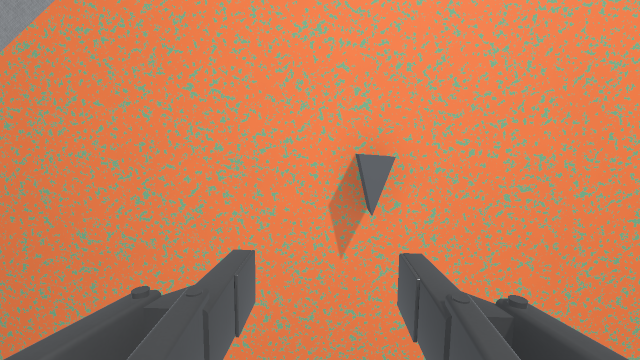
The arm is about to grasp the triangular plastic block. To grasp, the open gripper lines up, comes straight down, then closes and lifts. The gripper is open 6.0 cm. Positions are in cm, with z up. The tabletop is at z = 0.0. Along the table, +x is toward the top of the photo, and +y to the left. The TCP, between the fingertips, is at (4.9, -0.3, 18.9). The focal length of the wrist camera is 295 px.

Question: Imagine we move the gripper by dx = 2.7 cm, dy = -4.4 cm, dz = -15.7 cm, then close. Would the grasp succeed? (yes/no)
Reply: yes

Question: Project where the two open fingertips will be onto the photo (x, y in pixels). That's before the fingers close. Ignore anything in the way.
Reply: (342, 175) and (406, 176)

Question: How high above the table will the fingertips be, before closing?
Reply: 3.2 cm

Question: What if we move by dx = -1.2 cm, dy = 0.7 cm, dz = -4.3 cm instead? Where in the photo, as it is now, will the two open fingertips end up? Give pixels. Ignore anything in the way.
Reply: (261, 262) and (366, 264)

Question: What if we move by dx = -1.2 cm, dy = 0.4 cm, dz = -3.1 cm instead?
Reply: (262, 272) and (376, 274)

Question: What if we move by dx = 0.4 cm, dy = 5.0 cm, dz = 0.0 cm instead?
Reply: (139, 265) and (279, 268)

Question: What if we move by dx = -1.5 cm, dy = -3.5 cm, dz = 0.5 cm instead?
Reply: (337, 317) and (486, 321)
